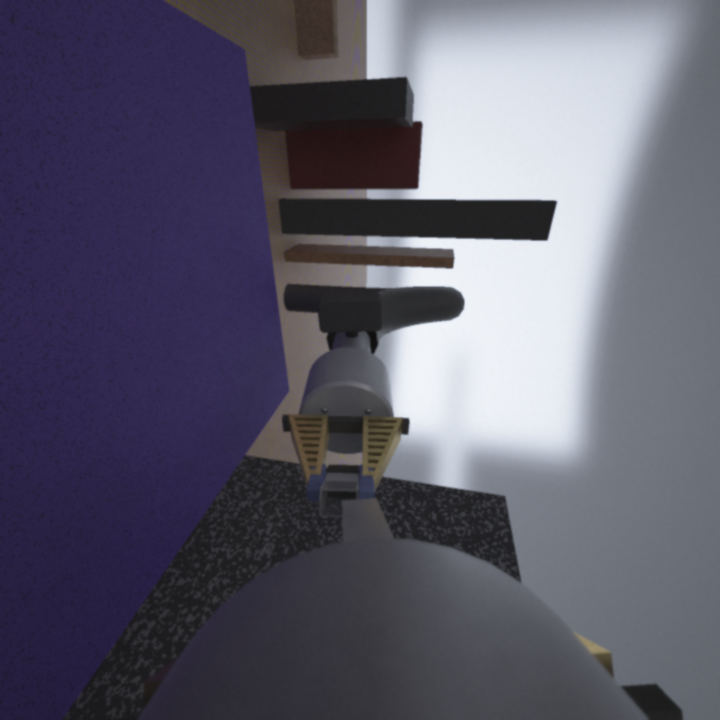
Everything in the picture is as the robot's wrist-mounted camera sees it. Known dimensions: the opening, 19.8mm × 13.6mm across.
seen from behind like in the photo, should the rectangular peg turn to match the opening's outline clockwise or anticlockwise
clockwise
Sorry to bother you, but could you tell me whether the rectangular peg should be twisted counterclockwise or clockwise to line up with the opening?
Clockwise
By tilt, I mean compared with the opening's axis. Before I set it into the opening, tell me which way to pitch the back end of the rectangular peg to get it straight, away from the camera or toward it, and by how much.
Away from the camera by 5°
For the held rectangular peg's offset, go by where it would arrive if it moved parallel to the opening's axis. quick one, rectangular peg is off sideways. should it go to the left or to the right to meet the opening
to the left
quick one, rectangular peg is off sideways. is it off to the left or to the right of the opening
to the right
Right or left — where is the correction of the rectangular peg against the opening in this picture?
Left
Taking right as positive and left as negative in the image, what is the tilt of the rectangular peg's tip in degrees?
-3°
